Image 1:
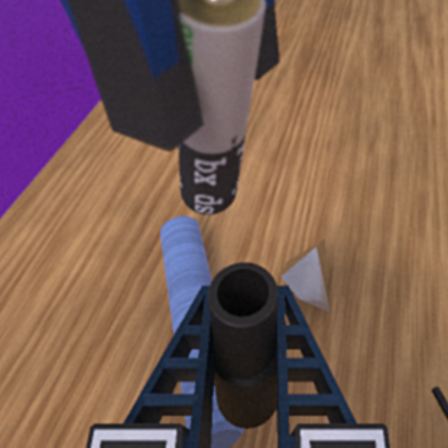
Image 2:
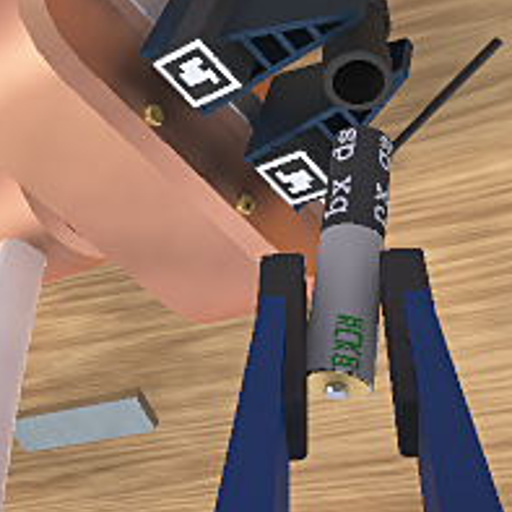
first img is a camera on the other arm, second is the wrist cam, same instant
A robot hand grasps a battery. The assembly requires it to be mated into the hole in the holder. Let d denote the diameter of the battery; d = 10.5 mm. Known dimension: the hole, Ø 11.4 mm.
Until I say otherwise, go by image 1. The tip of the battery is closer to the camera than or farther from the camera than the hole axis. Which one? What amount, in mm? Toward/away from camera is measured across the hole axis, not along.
farther, 3 mm
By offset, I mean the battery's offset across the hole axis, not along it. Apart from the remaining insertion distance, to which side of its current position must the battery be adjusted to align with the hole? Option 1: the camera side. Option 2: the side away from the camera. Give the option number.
1
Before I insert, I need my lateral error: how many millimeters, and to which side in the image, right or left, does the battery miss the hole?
5 mm, left
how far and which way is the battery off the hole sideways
5 mm left
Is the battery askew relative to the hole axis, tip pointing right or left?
left
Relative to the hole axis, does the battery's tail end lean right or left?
right
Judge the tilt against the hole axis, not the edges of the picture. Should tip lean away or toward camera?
toward
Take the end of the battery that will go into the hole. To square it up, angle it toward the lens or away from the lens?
Toward the lens
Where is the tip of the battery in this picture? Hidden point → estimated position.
[208, 189]
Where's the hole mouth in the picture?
[243, 291]
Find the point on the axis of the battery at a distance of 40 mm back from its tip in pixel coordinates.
[217, 24]
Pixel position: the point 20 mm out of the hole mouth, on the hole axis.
[239, 232]
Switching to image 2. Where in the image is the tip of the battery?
[362, 142]
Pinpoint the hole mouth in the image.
[358, 82]
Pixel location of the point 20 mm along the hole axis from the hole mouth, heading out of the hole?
[364, 139]
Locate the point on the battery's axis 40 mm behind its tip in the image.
[339, 359]
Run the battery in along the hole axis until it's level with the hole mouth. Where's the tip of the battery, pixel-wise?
[354, 58]
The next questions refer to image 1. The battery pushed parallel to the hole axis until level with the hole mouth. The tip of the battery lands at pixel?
[218, 280]
